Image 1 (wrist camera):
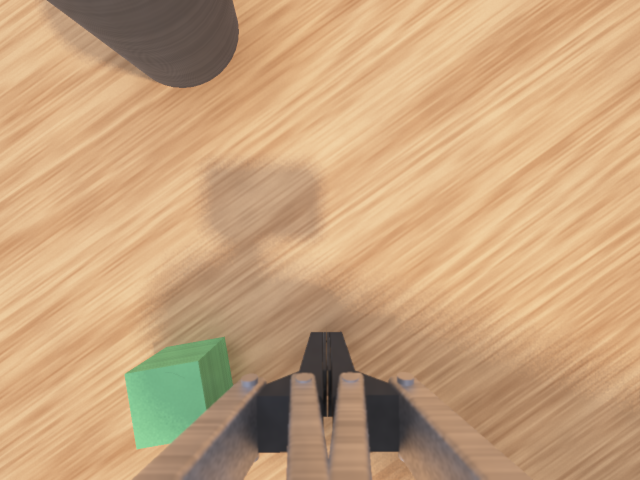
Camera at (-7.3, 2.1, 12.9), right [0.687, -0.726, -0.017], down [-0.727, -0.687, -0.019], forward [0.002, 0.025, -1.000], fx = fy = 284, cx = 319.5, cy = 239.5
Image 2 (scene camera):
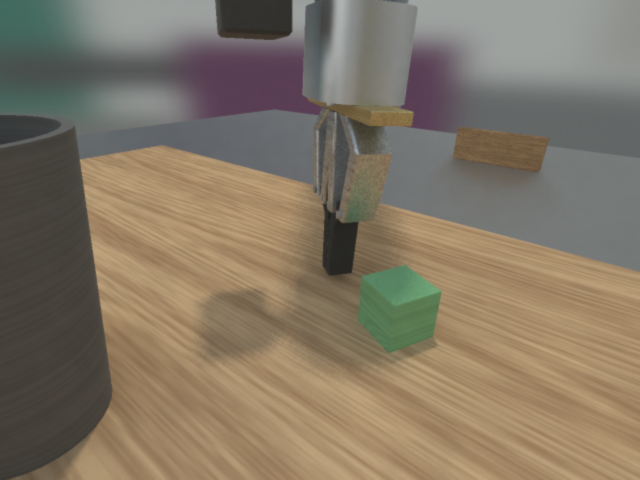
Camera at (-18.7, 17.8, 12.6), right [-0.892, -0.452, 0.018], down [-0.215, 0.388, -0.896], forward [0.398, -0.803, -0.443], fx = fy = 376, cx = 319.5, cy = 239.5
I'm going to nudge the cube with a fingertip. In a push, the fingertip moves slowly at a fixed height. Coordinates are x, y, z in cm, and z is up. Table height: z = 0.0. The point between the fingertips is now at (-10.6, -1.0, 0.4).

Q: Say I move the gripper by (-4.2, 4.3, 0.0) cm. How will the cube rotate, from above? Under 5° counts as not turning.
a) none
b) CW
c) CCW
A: c

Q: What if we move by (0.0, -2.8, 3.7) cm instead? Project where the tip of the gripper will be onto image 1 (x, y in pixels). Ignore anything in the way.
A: (393, 456)
